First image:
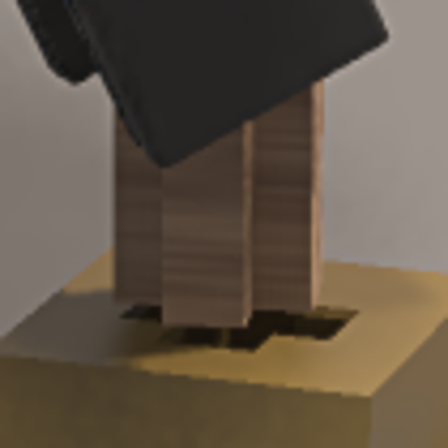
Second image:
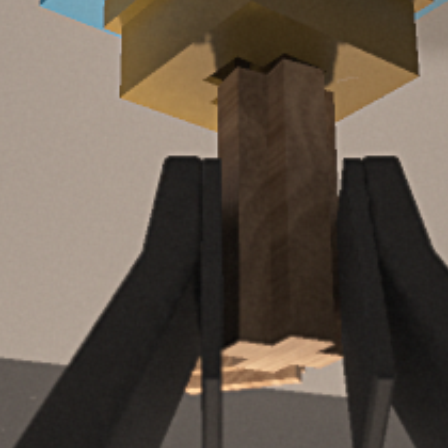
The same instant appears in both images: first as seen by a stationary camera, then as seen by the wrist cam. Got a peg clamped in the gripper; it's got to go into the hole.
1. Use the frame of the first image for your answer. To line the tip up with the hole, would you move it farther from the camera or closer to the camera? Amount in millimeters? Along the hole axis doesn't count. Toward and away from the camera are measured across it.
0.6 mm closer
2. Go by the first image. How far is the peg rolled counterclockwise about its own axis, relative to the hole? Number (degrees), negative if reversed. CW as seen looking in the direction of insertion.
11
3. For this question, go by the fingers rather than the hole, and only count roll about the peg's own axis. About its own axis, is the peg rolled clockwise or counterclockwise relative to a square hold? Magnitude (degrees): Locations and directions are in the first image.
26 degrees clockwise
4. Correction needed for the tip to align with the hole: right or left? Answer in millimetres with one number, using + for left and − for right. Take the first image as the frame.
-1.7
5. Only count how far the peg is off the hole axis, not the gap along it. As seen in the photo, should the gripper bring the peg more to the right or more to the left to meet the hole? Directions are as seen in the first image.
It should bring it more to the right.
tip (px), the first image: (217, 295)
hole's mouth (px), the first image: (240, 314)
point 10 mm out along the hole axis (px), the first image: (241, 183)
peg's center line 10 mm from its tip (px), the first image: (218, 164)
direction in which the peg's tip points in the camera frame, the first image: [-0.01, 0.98, 0.21]
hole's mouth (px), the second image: (266, 87)
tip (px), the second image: (275, 90)
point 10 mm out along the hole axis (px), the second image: (268, 152)
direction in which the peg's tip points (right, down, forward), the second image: [0.00, -0.93, 0.36]
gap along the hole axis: 1.3 mm
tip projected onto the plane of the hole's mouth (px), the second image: (275, 81)
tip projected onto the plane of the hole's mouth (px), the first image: (217, 311)
